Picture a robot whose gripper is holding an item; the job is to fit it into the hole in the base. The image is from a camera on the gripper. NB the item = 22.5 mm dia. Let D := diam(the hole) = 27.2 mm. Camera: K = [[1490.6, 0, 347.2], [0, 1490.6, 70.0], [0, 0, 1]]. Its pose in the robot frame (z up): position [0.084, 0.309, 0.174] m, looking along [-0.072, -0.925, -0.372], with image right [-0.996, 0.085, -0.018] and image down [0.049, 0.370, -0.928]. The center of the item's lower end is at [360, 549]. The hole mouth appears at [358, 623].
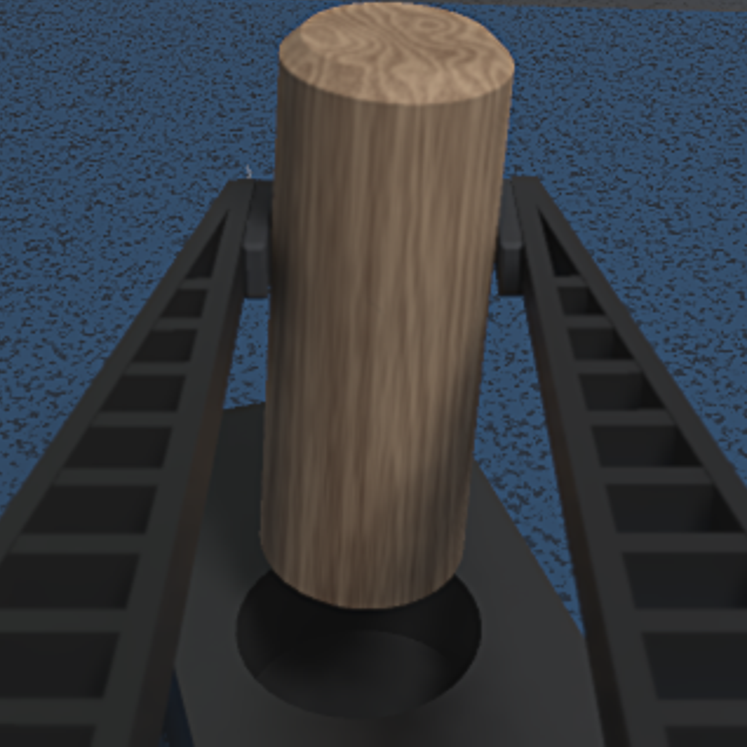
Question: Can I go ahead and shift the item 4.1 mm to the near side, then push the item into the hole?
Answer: No. Tilt the item's top 4.1° left, pivoting on its tip. Then make that move, and guide it straight in.
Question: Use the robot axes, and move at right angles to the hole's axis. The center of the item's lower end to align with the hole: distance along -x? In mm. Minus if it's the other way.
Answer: -0.7
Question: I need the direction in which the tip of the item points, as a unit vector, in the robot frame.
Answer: [0.07, -0.02, -1.00]
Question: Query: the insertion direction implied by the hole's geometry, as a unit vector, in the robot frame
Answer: [0.00, 0.00, -1.00]
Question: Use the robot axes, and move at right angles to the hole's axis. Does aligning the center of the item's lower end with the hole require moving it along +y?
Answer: Yes
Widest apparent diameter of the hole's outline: 246 px
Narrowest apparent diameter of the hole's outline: 176 px
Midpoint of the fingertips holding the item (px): [383, 203]
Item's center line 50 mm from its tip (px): [390, 144]
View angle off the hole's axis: 47.8°
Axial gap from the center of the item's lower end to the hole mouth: 6.7 mm
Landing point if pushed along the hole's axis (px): [361, 597]
